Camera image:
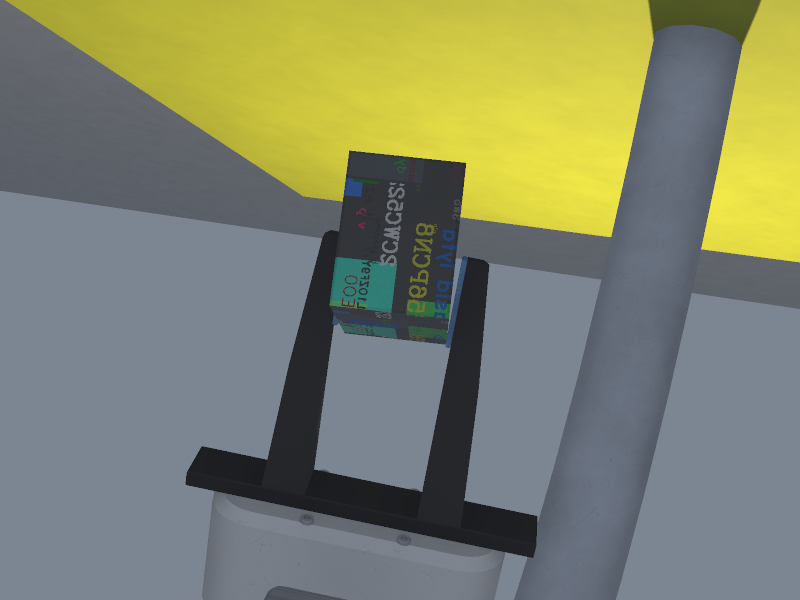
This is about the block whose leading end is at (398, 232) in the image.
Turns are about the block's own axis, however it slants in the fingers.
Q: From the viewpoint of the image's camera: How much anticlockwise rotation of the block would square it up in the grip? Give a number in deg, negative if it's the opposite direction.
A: -5.0
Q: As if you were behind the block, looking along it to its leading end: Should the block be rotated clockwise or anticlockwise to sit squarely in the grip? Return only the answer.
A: Anticlockwise
